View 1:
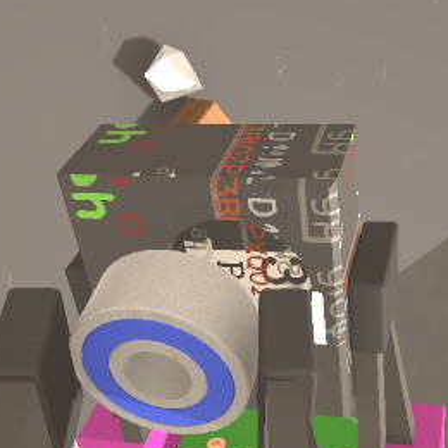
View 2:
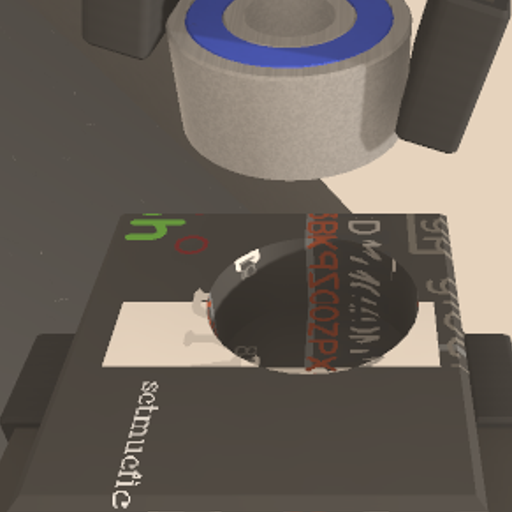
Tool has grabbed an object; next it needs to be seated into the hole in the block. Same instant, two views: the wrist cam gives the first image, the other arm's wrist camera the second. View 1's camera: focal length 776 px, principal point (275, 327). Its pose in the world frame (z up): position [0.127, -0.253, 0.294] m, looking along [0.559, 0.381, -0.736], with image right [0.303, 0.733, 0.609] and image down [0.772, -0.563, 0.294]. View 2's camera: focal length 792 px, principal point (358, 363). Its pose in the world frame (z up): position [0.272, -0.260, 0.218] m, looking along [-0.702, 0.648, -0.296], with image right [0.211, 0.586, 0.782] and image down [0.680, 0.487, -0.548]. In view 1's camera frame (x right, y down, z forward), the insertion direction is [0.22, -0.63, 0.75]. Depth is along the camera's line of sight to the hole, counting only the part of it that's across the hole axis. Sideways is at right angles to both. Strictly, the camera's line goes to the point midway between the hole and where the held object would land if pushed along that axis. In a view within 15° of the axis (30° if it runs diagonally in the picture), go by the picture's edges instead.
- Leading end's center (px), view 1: (181, 318)
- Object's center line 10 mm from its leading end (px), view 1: (161, 367)
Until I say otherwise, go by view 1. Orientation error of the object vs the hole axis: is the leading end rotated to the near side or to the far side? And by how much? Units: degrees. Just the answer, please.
Near side, 4 degrees
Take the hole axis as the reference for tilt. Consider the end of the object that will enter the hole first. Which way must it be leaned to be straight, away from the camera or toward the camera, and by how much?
Away from the camera, 4°
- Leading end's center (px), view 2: (295, 112)
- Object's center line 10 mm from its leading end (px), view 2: (290, 29)
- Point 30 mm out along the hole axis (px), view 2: (301, 67)
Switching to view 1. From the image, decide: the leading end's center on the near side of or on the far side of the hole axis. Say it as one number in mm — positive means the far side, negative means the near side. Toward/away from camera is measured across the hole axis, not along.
-7
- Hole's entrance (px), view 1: (236, 285)
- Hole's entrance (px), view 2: (313, 299)
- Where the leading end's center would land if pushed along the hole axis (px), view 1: (219, 242)
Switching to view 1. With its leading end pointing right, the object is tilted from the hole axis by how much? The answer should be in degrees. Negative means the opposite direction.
-3
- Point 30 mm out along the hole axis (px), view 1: (182, 406)
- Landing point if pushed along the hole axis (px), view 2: (303, 256)
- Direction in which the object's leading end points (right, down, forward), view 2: [-0.01, 0.65, 0.76]
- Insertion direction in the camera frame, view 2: [0.00, 0.72, 0.70]
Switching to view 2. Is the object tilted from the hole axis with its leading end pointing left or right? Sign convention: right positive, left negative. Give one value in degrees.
0
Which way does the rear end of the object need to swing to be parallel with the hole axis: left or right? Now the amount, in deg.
0 degrees
